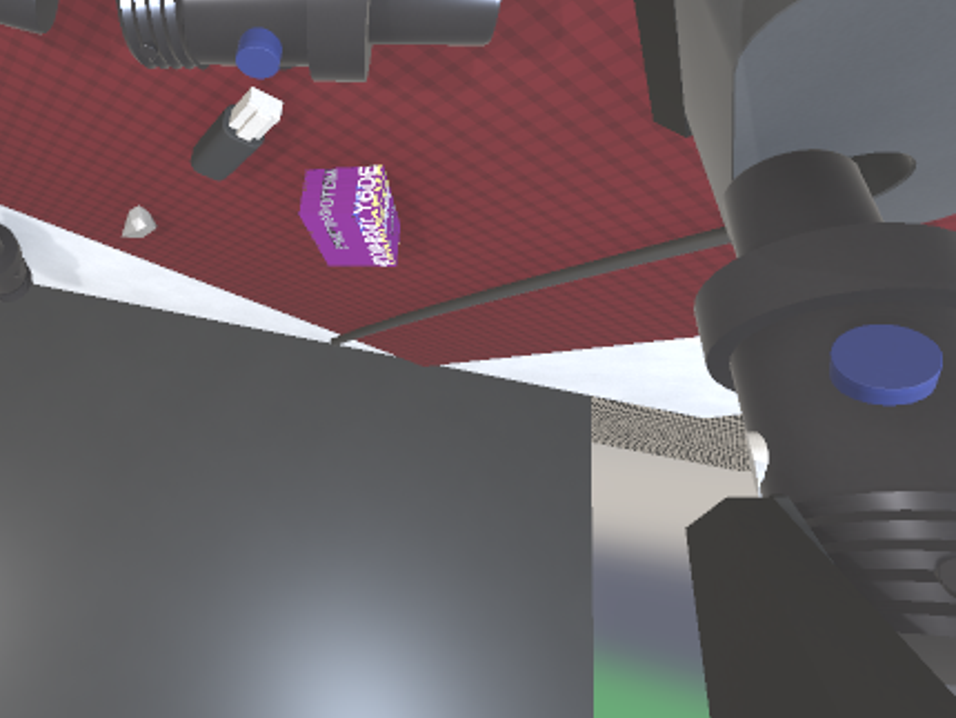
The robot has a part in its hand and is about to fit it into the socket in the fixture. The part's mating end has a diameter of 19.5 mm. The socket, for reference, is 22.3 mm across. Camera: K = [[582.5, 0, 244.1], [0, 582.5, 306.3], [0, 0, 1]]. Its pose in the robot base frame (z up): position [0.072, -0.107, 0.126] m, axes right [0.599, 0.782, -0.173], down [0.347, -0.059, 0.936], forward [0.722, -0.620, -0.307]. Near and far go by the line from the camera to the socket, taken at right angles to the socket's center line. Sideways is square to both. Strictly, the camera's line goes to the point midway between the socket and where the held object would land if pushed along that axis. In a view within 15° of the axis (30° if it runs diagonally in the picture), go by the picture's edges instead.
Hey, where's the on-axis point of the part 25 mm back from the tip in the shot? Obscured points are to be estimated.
(824, 292)
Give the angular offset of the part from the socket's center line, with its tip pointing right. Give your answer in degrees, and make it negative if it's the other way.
1
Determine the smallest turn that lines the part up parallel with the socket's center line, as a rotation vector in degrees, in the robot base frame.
[-4, 13, -2]
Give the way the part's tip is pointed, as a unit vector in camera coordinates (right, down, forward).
[0.23, -0.82, 0.53]
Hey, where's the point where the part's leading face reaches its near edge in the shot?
(771, 156)
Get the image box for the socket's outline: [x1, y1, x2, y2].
[764, 153, 913, 218]
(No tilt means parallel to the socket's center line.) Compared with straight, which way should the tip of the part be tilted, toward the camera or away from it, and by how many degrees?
Toward the camera, 14°
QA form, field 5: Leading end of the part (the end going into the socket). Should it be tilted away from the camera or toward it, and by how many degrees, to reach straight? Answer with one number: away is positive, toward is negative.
-14°
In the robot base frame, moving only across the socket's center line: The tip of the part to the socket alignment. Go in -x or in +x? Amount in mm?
16.4 mm +x
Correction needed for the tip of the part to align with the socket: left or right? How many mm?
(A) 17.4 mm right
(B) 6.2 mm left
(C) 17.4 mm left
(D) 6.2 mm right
D
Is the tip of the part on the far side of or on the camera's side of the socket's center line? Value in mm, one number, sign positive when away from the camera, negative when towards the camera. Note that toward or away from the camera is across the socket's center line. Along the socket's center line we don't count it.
-18.1
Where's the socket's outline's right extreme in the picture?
(912, 163)
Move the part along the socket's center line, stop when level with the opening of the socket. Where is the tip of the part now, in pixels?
(776, 163)
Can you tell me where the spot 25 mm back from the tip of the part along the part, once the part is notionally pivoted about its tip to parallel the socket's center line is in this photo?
(835, 306)
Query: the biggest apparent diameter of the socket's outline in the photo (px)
154
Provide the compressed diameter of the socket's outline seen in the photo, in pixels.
48
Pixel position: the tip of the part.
(785, 187)
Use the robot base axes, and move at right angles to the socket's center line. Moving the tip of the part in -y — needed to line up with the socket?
no
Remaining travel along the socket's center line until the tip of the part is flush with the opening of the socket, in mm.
5.5 mm
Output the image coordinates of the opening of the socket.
(834, 188)
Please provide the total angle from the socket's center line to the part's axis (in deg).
14
